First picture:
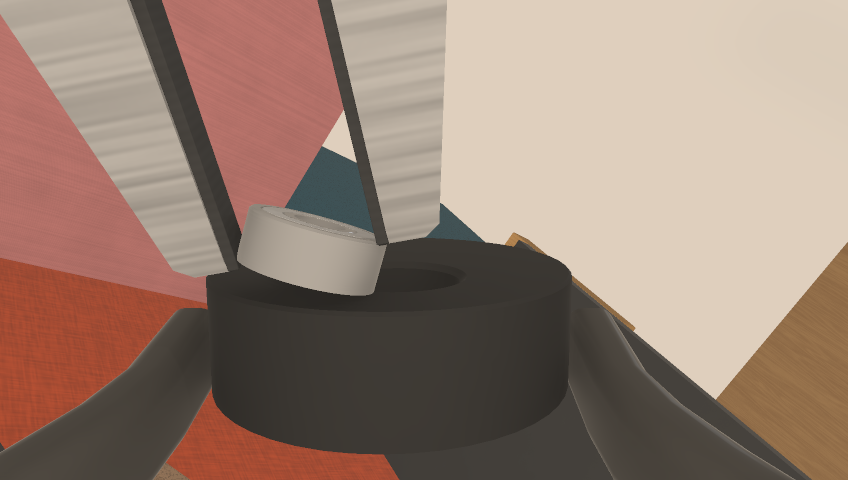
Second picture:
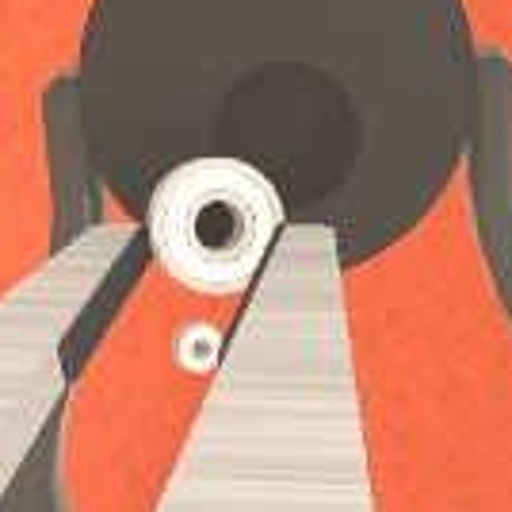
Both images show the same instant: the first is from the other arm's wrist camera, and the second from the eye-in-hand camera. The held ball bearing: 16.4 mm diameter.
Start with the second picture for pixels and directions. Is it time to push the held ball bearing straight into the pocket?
No. Tilt the held ball bearing's rear end 16° left and 5° toward the bottom of the picture, pivoting on its leading end. Move the held ball bearing 9.7 mm right and 10.6 mm toward the top of the picture. Then slide it straight in.
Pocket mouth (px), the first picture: (395, 275)
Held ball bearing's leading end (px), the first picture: (306, 273)
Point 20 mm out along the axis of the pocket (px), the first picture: (394, 123)
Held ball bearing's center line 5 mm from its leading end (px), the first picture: (317, 232)
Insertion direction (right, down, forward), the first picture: [0.00, 0.99, 0.16]
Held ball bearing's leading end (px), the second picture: (210, 223)
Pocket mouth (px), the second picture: (286, 136)
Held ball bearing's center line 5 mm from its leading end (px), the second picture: (217, 225)
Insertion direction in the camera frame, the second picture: [-0.18, -0.08, 0.98]
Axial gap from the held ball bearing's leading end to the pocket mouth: 2.5 mm
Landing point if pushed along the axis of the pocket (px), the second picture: (212, 221)
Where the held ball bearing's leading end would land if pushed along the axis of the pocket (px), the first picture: (307, 293)
